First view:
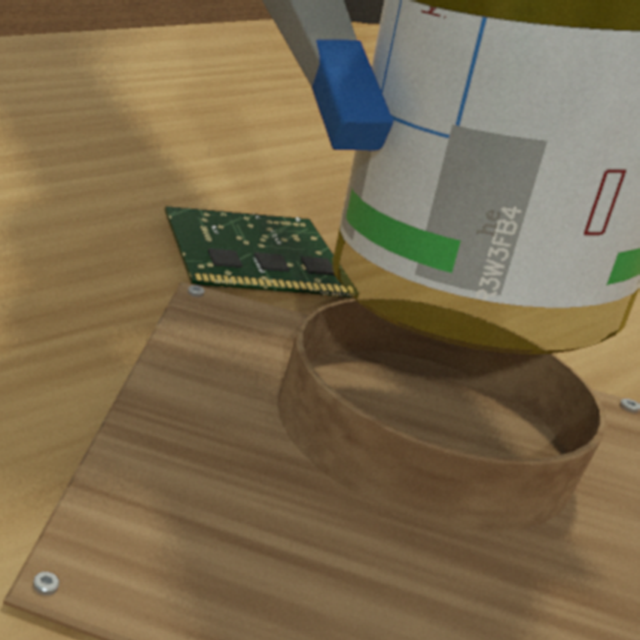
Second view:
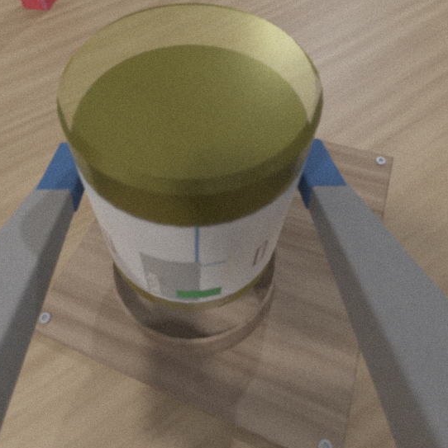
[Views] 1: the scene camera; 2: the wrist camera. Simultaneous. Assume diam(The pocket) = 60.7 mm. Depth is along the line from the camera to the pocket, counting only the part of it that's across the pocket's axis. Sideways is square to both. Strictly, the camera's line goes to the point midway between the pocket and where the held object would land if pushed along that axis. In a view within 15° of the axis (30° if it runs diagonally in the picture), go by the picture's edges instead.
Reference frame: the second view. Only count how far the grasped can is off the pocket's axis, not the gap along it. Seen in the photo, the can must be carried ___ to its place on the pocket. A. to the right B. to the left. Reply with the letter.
B
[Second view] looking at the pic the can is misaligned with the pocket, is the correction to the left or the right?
to the left
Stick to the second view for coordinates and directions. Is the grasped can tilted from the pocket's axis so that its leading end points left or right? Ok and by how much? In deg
4° left
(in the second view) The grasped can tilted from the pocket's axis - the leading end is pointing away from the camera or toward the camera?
away
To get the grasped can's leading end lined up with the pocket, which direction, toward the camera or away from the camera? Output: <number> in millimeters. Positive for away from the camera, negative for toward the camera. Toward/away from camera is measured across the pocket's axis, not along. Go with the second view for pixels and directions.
0.5
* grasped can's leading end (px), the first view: (470, 291)
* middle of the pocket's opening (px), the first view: (445, 369)
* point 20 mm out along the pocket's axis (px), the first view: (479, 287)
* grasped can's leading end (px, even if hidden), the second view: (191, 230)
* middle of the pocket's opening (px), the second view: (192, 254)
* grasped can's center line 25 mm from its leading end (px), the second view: (191, 192)
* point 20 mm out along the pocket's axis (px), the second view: (187, 228)
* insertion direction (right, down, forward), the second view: [0.09, 0.62, 0.78]
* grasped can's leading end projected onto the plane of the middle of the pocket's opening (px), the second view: (195, 255)
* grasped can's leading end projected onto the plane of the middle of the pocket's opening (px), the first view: (440, 368)
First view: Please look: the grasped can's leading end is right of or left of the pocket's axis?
left
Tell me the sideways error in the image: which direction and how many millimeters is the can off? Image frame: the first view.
Left, 1.1 mm
